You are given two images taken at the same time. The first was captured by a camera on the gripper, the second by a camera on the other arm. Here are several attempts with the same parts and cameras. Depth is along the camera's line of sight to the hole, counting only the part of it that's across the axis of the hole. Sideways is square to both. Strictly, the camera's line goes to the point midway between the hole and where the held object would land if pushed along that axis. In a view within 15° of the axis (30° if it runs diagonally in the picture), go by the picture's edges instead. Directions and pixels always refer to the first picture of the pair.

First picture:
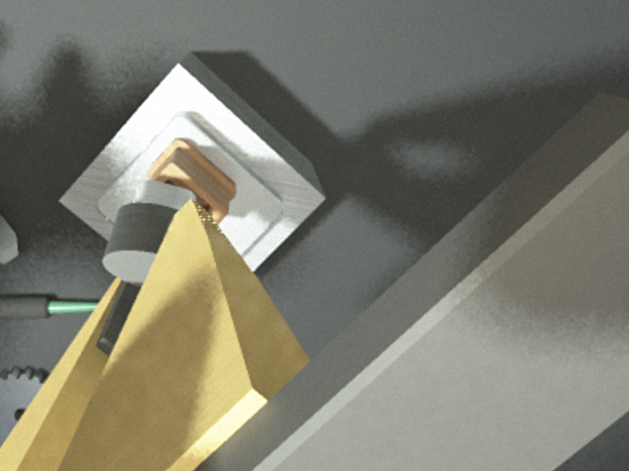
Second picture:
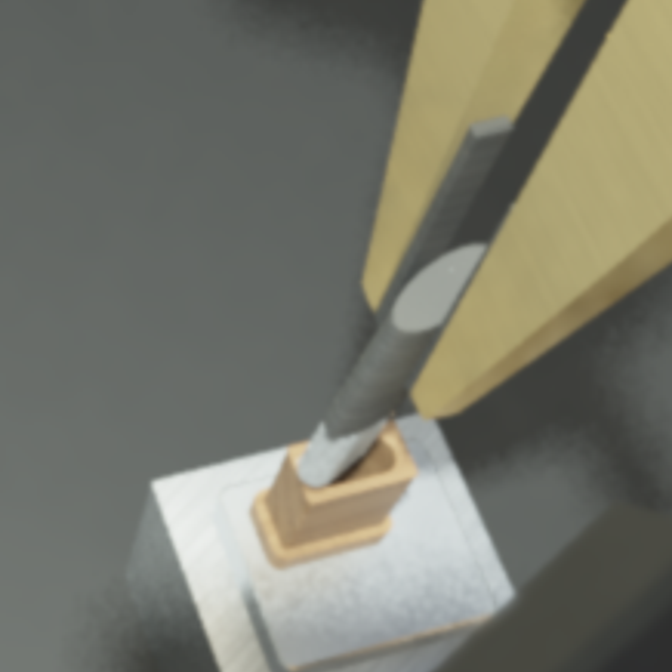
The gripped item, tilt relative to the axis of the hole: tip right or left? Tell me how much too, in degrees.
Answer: left, 4.1°
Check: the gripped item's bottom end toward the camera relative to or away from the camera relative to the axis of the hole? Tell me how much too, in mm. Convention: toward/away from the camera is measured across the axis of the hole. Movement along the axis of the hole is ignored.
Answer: toward, 2.1 mm
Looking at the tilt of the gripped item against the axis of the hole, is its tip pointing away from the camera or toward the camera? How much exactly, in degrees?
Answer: toward, 1.8°
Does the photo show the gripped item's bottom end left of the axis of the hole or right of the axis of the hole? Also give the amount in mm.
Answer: left, 5.9 mm
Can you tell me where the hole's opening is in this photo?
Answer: [186, 202]
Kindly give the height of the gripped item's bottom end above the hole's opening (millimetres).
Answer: 5.5 mm

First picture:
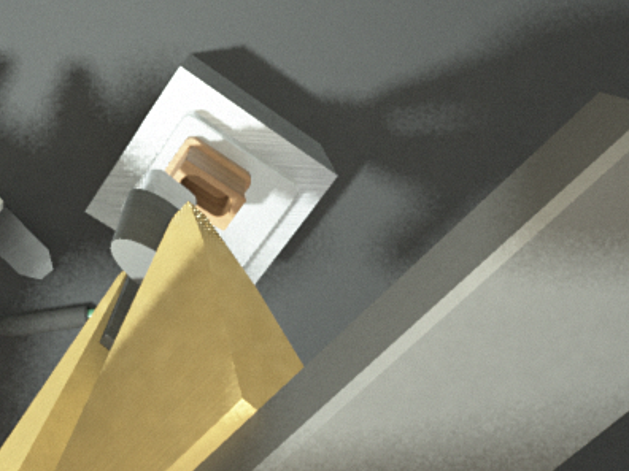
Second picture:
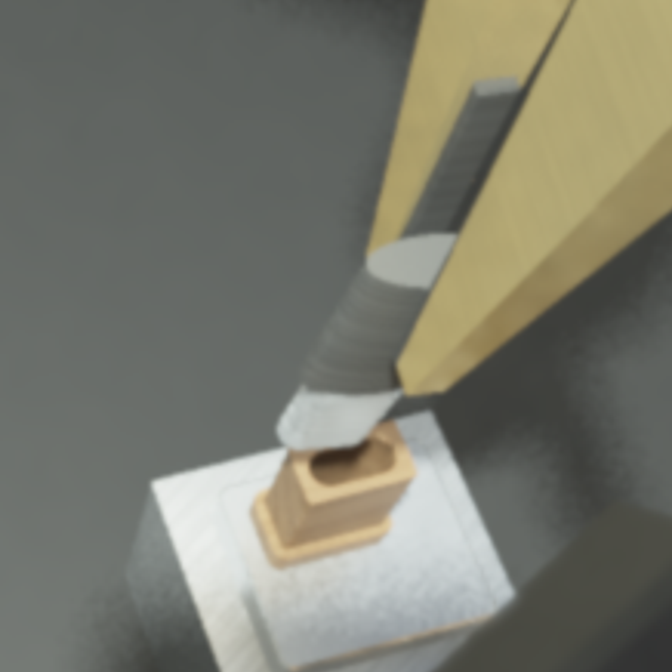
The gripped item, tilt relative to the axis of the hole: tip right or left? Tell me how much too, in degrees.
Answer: left, 2.4°
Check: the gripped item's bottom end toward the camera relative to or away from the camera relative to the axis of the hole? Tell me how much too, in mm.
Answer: toward, 4.2 mm
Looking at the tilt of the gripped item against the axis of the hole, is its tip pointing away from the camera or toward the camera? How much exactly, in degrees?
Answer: toward, 4.3°
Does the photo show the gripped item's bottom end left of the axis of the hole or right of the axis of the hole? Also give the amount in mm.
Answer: left, 10.0 mm
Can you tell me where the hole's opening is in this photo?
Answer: [205, 196]
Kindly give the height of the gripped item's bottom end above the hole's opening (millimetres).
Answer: 15.8 mm

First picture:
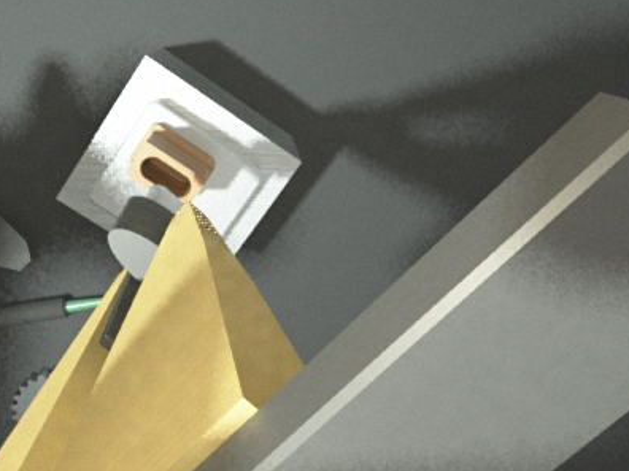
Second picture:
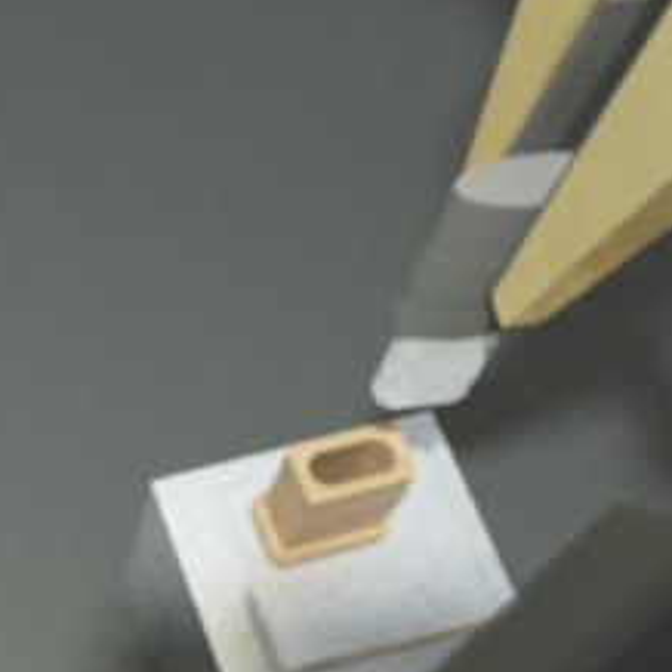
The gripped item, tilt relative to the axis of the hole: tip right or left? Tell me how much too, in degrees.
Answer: left, 0.3°
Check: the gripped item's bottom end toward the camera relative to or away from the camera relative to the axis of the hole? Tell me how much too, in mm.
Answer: away, 1.2 mm
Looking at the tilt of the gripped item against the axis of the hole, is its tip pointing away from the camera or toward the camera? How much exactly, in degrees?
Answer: away, 2.1°
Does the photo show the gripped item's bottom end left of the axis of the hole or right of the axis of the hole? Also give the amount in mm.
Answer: right, 4.6 mm
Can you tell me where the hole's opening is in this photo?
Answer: [165, 177]
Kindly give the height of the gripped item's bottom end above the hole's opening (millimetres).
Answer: 23.2 mm

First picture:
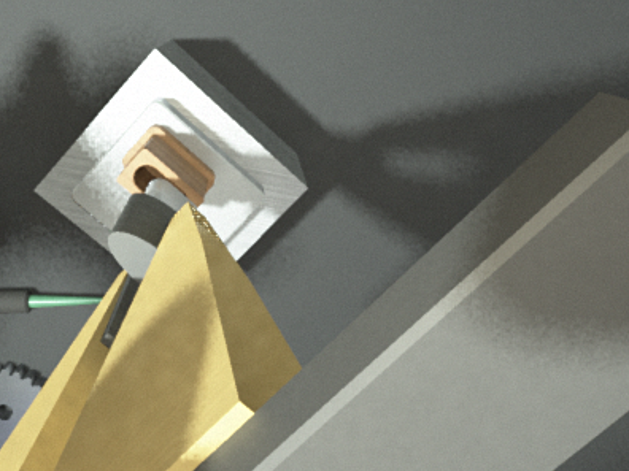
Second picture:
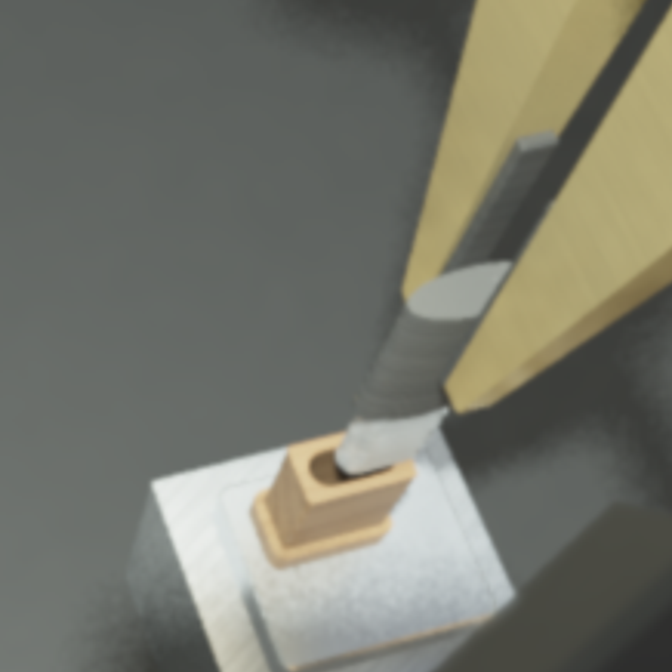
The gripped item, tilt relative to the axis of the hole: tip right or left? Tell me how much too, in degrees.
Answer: left, 0.3°
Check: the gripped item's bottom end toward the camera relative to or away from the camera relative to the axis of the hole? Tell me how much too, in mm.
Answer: away, 1.5 mm
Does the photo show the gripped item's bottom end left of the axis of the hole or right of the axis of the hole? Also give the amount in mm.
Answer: right, 4.5 mm
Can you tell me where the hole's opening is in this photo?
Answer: [160, 190]
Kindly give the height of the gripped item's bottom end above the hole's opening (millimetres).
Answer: 0.8 mm

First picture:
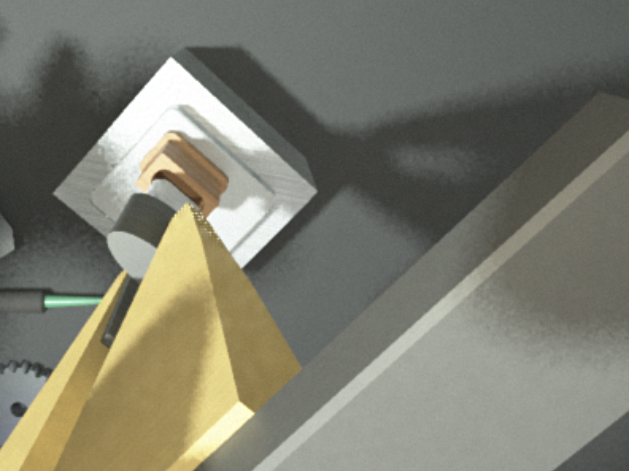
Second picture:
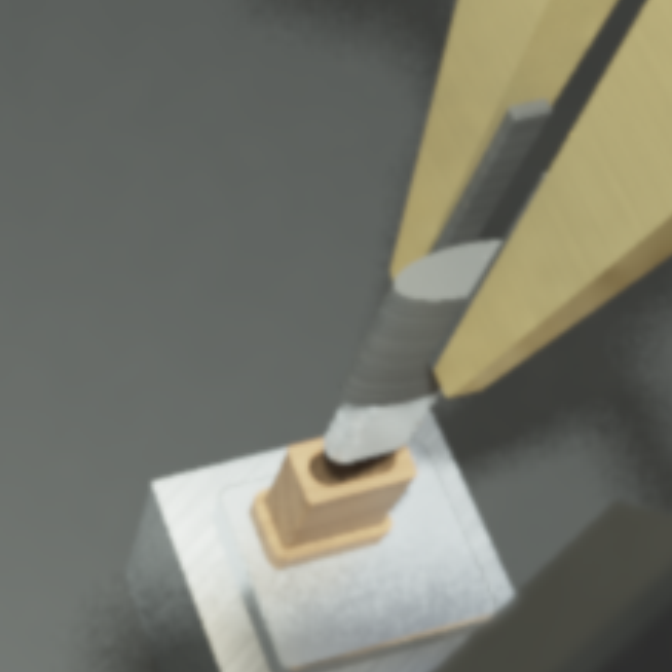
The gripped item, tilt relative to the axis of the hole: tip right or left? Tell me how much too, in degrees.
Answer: 0.0°
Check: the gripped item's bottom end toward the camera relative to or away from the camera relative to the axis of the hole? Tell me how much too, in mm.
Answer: 0.0 mm
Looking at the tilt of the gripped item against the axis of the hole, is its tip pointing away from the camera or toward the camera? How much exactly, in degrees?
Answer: 0.0°
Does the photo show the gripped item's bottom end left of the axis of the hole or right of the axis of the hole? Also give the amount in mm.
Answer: 0.0 mm
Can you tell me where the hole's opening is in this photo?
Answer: [177, 193]
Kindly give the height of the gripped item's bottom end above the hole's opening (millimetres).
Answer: 7.9 mm
